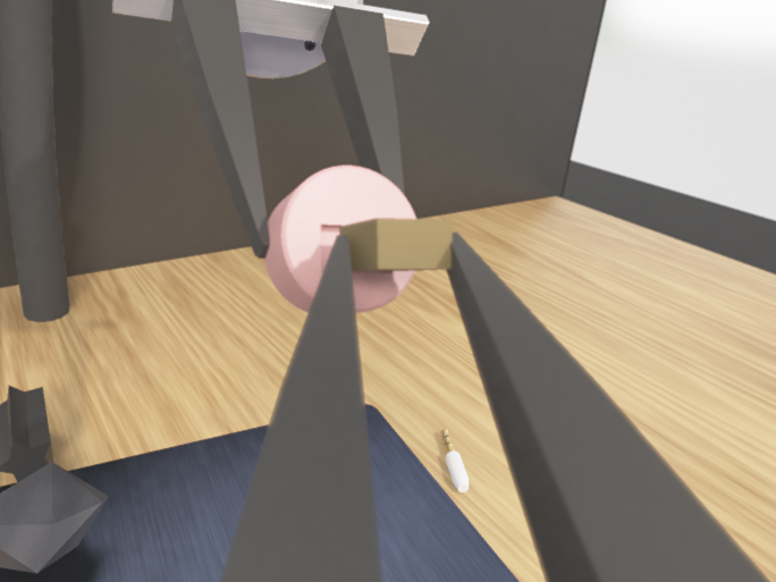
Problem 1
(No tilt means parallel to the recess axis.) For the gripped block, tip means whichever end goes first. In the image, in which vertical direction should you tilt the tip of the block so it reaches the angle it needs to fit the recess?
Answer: Down
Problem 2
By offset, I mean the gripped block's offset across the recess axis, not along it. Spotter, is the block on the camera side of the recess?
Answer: No
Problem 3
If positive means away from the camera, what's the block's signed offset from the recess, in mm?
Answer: +1.8 mm
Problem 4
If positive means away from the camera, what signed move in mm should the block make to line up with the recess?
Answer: -1.8 mm
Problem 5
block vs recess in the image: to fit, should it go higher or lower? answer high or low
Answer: high
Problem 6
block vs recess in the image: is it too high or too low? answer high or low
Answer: low
